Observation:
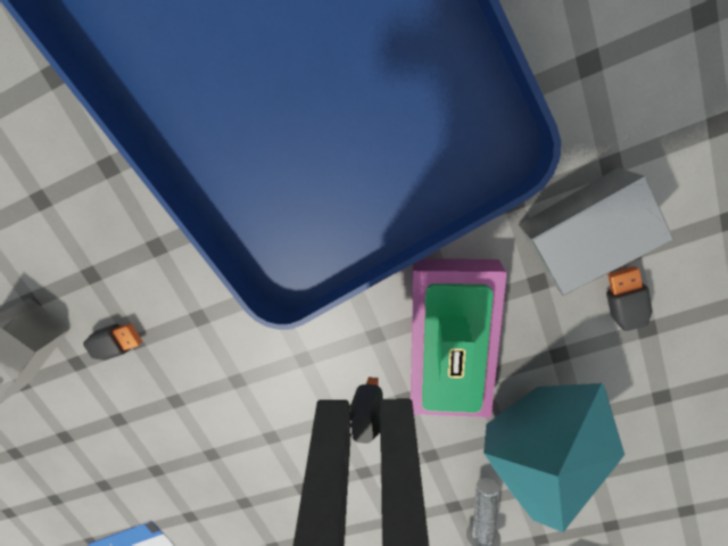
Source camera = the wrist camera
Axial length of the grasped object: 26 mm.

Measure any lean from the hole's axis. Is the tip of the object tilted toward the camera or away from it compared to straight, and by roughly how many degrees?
Away from the camera, 5°
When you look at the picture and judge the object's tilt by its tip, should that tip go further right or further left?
The tip should go further left.
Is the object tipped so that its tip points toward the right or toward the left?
Its tip points toward the right.
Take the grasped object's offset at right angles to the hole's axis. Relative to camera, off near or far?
Far
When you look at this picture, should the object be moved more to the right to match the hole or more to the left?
right
